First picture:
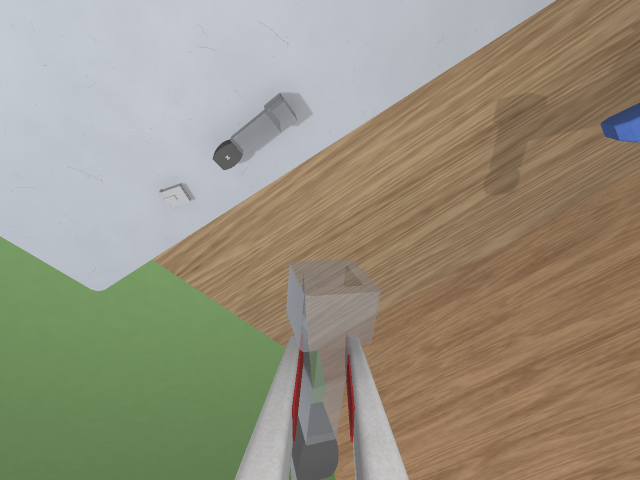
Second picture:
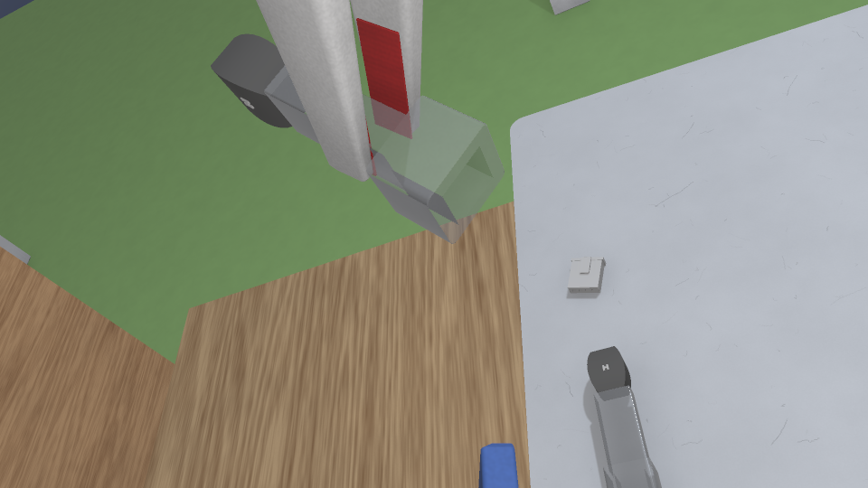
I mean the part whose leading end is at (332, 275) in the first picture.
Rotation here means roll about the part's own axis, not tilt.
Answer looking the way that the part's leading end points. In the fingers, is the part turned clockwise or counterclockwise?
clockwise

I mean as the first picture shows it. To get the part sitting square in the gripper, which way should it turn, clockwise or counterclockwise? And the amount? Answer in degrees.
clockwise, 18°

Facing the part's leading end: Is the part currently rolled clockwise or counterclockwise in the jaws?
counterclockwise
